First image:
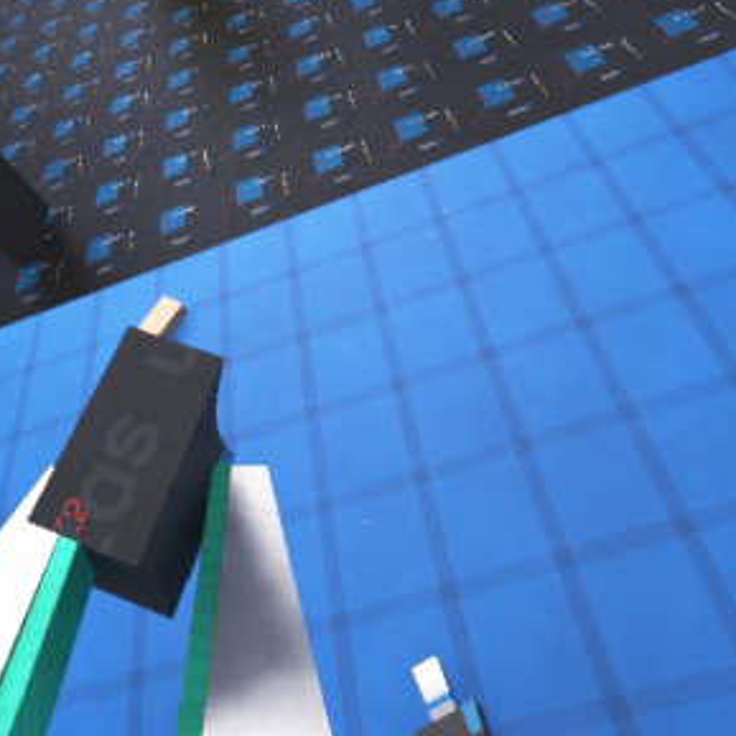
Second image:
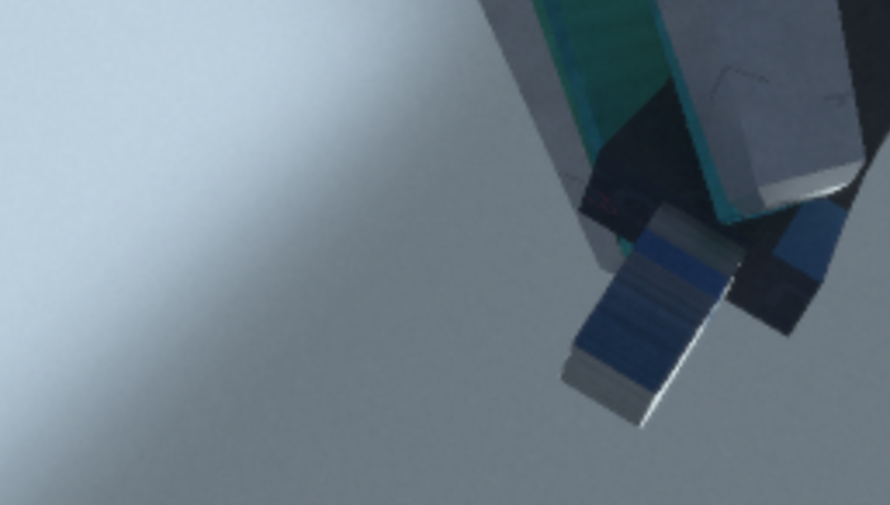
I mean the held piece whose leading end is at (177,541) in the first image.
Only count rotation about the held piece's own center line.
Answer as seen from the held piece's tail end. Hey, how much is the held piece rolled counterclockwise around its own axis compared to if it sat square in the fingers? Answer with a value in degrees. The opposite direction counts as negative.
-19
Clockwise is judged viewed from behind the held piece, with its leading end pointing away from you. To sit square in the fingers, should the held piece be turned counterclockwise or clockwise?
counterclockwise
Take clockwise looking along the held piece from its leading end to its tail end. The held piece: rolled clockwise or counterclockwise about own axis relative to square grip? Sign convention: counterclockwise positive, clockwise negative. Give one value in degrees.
+19
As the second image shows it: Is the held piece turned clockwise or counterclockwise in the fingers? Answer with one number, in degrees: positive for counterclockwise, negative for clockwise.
+19
